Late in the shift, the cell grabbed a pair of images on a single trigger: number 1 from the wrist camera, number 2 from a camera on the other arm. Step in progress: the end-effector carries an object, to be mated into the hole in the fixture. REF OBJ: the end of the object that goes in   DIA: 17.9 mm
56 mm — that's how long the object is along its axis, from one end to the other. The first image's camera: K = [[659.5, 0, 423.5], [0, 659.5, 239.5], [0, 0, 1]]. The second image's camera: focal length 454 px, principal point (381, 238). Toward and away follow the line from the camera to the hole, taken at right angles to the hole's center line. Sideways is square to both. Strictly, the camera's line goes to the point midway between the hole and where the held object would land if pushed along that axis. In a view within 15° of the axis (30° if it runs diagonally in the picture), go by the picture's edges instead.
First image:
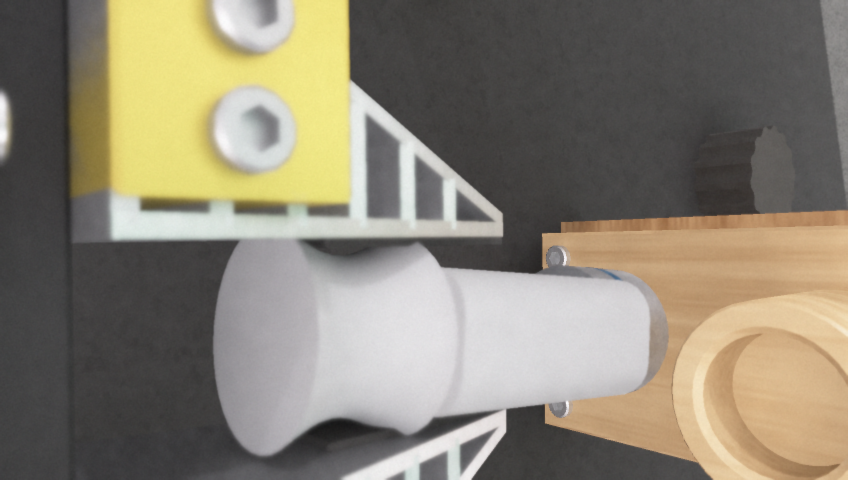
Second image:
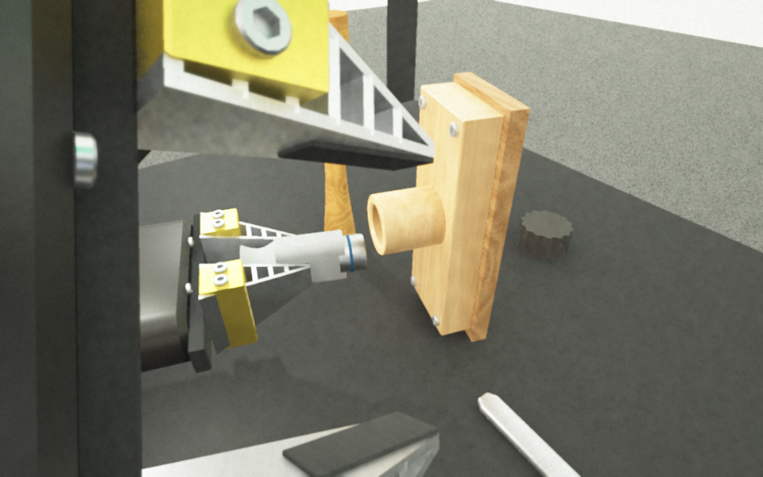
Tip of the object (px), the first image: (614, 331)
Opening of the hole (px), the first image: (769, 408)
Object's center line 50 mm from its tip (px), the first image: (317, 335)
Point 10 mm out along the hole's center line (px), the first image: (733, 423)
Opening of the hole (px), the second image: (375, 225)
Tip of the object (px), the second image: (363, 251)
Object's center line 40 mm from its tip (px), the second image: (279, 262)
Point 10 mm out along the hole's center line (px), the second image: (354, 229)
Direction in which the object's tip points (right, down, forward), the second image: [0.98, -0.13, 0.17]
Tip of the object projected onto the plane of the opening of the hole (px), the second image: (371, 250)
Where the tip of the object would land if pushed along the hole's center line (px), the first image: (630, 328)

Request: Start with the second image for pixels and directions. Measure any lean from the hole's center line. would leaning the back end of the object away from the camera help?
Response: no

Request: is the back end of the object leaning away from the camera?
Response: yes

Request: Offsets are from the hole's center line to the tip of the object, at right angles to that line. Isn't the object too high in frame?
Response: No

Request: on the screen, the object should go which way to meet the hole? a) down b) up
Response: b

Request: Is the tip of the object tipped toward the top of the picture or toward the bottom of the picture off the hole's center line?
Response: Down

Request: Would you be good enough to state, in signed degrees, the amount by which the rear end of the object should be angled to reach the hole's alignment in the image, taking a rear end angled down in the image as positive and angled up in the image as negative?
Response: +3°

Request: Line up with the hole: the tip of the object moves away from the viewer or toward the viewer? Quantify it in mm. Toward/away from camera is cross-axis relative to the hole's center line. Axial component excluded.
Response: Toward, 18.6 mm

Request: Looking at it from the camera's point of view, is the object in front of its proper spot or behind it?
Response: behind
